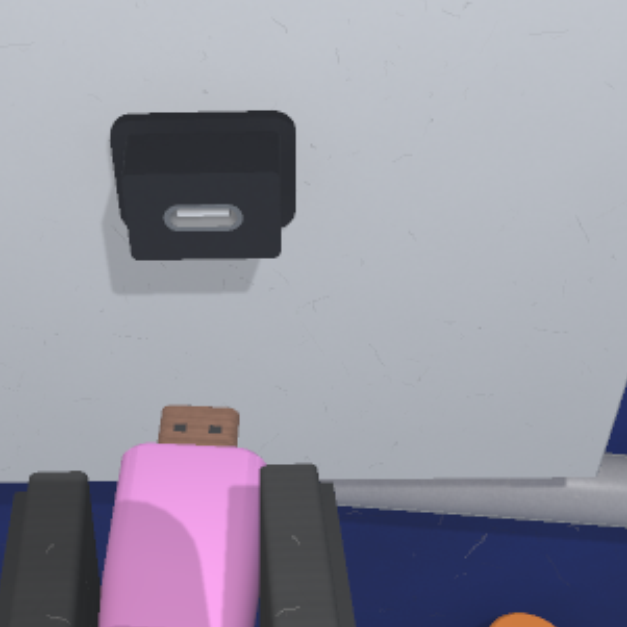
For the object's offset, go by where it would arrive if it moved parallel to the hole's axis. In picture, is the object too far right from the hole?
Yes
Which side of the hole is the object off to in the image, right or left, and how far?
Right, 1 mm
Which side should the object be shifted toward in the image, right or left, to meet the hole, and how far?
Left, 1 mm
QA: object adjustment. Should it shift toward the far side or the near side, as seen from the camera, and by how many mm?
Far side, 5 mm
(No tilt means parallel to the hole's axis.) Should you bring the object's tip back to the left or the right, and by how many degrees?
The left, 3°
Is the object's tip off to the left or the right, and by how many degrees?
The right, 3°
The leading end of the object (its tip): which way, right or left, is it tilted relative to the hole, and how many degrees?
Right, 3°
